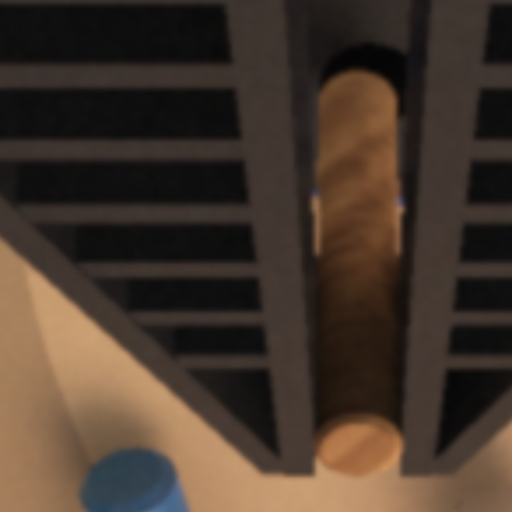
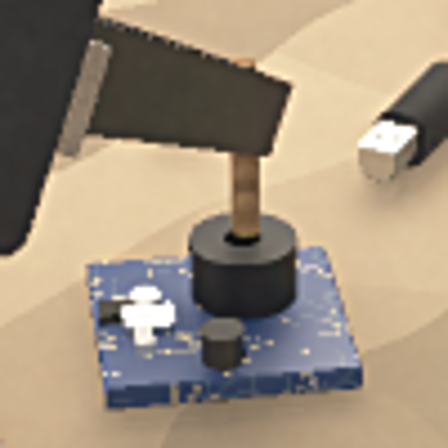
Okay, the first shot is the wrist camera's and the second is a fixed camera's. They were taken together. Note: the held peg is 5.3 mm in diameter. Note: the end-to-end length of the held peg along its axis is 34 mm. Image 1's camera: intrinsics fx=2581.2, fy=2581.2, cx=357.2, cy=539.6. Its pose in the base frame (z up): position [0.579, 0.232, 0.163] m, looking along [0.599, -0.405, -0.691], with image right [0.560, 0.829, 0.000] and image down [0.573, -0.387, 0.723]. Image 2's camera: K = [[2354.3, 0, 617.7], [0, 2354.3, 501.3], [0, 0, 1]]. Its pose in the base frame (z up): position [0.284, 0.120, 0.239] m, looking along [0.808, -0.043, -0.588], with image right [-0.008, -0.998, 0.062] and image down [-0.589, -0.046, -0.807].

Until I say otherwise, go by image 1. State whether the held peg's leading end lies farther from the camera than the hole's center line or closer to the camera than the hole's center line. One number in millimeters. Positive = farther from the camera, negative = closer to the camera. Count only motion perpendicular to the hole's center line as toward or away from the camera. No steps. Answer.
0.0
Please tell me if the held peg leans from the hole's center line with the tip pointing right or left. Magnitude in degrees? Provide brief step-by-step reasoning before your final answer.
Tip at (357, 99)
30 mm back along its center line: (357, 401)
If it were straight, that would be at (357, 398)
The difference has a component of 0.3 px right
At about 16.47 px/mm, that's 0.3 / 16.47 = 0.0 mm
Its back end leans asin(0.0 / 30) = 0° that way
Answer: 0°
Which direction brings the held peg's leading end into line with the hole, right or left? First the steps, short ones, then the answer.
Tip at (357, 99), hole at (370, 84)
Gap along the axis ≈ 1.7 mm
Pushed straight in, it lands at (357, 84)
Its miss has a component of 12.8 px left
Scale that way ≈ 14.46 px/mm
Offset = 12.8 / 14.46 = 0.9 mm
Answer: Right
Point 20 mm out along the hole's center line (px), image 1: (371, 273)
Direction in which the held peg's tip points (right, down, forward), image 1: [0.00, -0.73, 0.69]
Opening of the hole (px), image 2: (242, 237)
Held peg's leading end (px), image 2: (246, 231)
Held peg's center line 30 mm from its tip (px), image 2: (242, 83)
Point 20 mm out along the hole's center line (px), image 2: (239, 141)
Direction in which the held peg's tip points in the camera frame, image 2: [-0.07, 0.81, 0.58]
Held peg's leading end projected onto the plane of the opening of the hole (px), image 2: (246, 239)
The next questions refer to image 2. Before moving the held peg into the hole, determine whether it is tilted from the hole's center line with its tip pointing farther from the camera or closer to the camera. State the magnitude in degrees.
0°
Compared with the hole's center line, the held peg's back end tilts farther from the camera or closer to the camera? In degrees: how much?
0°
